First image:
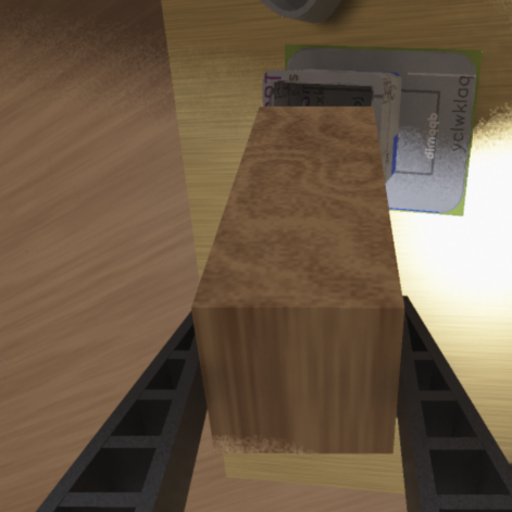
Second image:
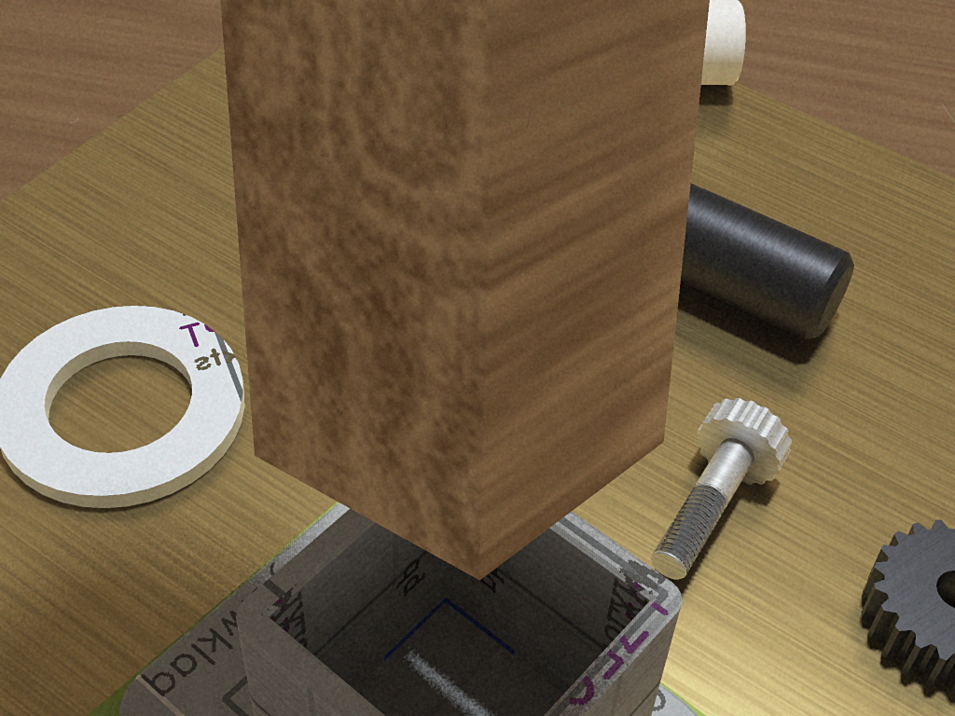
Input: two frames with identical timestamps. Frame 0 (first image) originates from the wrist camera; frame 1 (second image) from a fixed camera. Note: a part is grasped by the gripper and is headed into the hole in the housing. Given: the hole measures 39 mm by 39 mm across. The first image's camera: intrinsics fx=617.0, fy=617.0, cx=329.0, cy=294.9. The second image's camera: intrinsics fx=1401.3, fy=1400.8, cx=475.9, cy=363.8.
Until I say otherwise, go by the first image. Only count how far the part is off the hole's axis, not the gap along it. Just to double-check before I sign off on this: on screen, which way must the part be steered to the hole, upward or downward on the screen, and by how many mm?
Upward, 5.6 mm

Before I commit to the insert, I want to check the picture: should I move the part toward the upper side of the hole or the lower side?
Move it toward the upper side in the picture.

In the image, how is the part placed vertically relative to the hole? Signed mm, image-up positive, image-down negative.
-5.6 mm

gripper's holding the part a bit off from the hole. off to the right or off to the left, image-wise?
to the right

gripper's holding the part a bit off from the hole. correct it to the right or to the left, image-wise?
to the left

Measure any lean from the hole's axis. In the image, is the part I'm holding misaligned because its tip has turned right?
No

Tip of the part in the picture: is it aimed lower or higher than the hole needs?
higher
